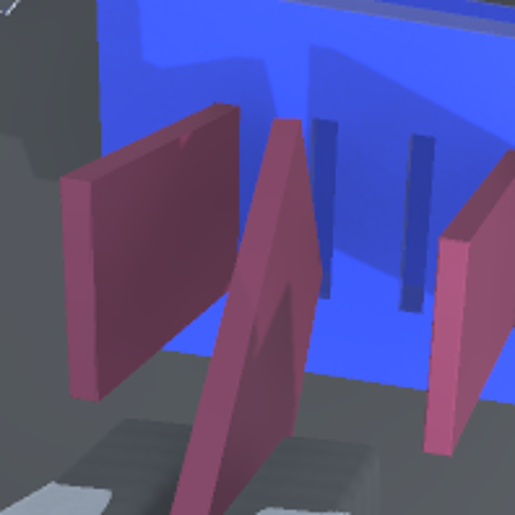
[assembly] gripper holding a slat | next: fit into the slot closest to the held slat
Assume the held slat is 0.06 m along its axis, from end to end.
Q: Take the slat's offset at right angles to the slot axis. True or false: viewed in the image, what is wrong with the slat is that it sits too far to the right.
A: True

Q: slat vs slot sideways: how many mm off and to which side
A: 1 mm, right

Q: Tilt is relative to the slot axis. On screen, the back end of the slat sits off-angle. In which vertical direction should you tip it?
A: Up

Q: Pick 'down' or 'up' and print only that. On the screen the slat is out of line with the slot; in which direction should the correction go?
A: down

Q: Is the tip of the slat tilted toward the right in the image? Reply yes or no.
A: no

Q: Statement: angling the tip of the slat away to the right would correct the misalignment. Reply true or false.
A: true

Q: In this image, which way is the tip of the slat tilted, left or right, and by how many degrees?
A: Left, 7 degrees

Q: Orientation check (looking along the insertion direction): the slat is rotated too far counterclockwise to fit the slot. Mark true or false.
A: True
